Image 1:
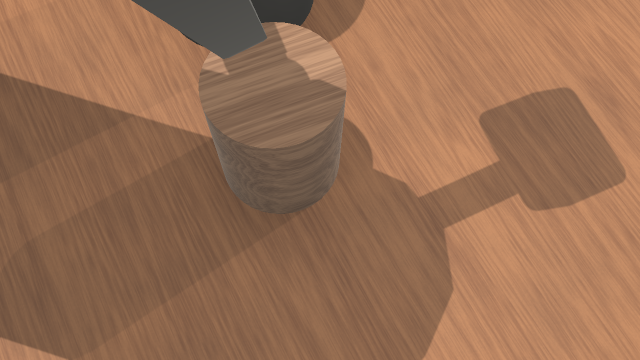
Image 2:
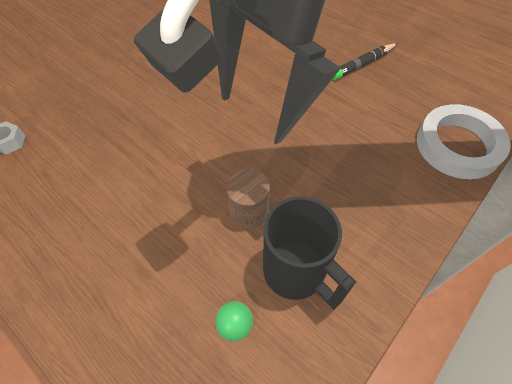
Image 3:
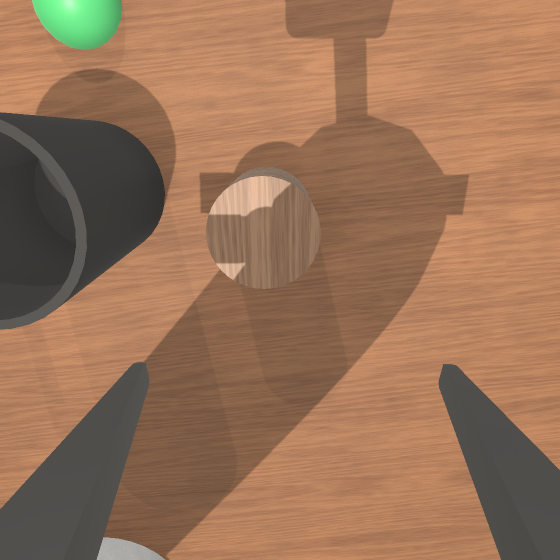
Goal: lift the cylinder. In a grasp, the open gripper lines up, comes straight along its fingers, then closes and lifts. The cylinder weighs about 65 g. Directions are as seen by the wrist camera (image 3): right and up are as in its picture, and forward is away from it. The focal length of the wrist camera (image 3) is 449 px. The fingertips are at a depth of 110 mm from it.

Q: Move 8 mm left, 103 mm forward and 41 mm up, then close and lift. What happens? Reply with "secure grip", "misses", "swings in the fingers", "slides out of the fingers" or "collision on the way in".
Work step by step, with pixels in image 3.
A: Open fingertips: [194, 241] and [346, 242]
Their height above the table: 36 mm
Way in: clear.
The fingers overlap it by 24 mm from their tips.
Width at the pads: 46 mm
Once gripped, the pads press on it about 15° from head-on.
Weight: about 65 g
Center of mass: [265, 222]
The pads can hold that.
Answer: secure grip

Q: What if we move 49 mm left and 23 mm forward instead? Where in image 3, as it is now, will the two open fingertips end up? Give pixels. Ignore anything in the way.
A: [4, 355] and [247, 356]

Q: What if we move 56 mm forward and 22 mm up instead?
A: [192, 281] and [386, 282]

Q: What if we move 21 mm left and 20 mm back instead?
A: [14, 392] and [373, 393]
